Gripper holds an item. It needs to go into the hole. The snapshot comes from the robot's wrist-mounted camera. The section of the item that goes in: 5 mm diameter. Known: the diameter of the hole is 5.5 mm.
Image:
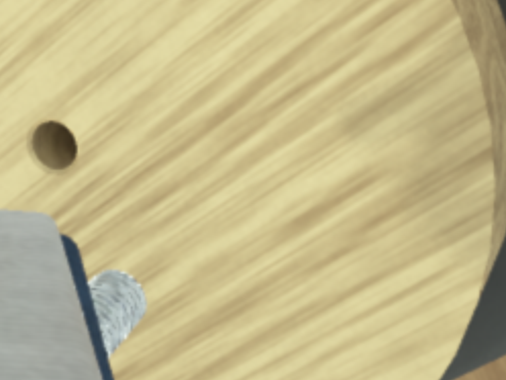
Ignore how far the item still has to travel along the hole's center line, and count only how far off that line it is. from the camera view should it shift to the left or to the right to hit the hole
to the left
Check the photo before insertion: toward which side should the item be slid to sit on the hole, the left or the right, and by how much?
The left, 20.1 mm
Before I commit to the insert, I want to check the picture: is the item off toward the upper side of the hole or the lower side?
It's off toward the lower side in the picture.
